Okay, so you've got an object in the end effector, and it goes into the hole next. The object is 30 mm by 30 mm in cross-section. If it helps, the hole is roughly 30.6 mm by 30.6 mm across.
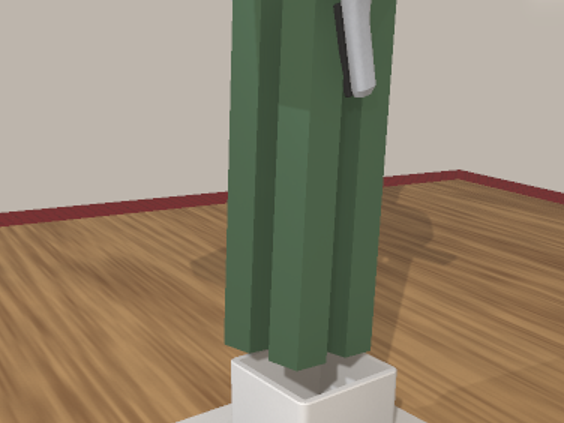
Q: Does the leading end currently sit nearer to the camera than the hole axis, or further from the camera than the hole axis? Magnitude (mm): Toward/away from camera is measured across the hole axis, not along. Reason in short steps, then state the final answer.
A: Leading end at (297, 347), hole at (313, 364)
Gap along the axis ≈ 2.8 mm
Pushed straight in, it lands at (297, 356)
Its miss has a component of 7.8 px further from the camera
Scale that way ≈ 1.46 px/mm
Offset = 7.8 / 1.46 = 5.3 mm
=> Further, 5.3 mm
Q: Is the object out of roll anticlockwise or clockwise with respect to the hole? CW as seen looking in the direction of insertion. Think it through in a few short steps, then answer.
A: Across its leading end, its midline runs from (263, 335) to (335, 360)
Matched to the hole, that would run from (267, 334) to (331, 361)
So it's rolled about 6° anticlockwise
=> Anticlockwise
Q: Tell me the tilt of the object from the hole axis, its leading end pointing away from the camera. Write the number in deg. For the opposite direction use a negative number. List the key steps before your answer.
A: If it were straight, the object would be seen about 66° from end-on
It's seen about 73° from end-on
Its tail end leans 73 - 66 = 7° further from the camera, so its leading end points nearer to the camera
=> -7
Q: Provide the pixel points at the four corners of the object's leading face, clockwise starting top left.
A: (223, 344), (298, 328), (370, 350), (296, 371)
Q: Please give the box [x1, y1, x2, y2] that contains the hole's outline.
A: [238, 335, 389, 400]
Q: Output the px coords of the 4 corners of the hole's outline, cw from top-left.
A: (238, 359), (320, 335), (389, 368), (304, 400)
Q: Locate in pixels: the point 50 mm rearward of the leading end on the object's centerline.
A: (306, 172)
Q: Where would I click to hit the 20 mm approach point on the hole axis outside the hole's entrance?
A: (314, 298)
